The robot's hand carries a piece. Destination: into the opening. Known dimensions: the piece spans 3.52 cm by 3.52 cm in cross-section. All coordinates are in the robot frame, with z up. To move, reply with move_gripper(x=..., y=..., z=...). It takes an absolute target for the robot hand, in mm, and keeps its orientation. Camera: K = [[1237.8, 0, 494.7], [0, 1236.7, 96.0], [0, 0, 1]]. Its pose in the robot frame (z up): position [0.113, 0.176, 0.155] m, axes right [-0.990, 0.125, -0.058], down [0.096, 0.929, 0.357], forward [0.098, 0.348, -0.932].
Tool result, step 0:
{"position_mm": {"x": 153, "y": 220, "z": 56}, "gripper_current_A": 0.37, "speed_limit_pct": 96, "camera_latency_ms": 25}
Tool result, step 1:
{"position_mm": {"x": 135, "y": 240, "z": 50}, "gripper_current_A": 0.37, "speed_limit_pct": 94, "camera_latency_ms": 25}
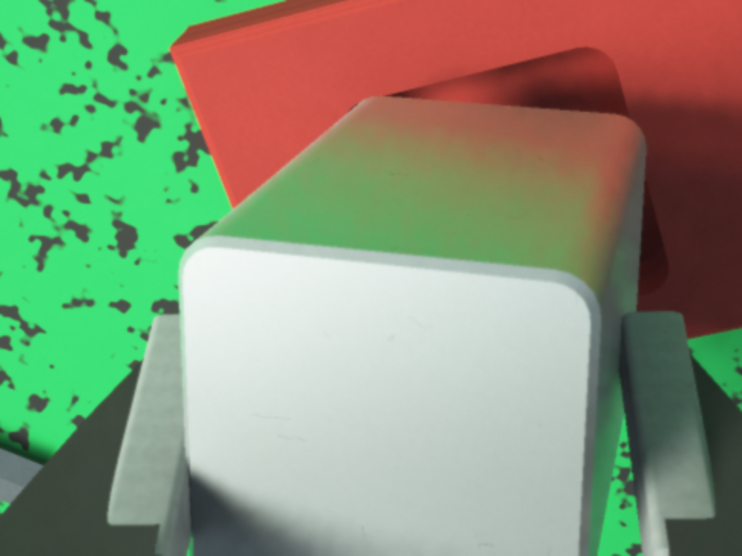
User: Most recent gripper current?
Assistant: 0.37 A
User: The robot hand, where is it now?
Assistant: {"x": 135, "y": 240, "z": 50}
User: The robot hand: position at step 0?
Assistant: {"x": 153, "y": 220, "z": 56}
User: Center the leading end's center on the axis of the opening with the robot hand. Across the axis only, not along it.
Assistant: move_gripper(x=134, y=240, z=50)
